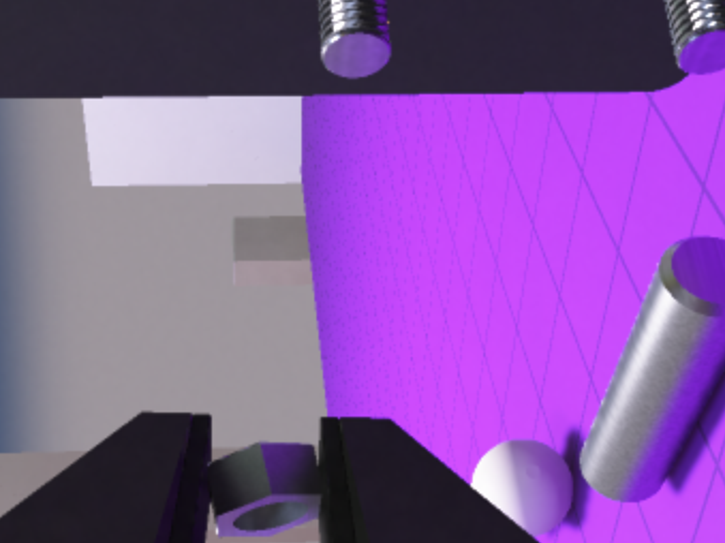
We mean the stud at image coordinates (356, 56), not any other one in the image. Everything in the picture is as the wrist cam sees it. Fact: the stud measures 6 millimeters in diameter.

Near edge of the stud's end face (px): [356, 31]
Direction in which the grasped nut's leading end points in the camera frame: [-0.22, -0.91, 0.36]
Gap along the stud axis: 28 mm
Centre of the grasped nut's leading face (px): [258, 463]
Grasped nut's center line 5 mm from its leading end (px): [270, 515]
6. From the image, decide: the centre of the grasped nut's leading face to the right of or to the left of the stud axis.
Left
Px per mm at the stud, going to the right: 12.0
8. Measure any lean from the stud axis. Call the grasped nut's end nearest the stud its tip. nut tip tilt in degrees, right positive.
-10
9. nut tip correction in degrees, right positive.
10
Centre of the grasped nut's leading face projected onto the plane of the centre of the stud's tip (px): [250, 197]
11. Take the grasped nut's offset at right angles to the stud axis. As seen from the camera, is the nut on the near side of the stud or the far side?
far
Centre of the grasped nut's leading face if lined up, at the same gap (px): [378, 360]
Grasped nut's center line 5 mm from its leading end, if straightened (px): [260, 516]
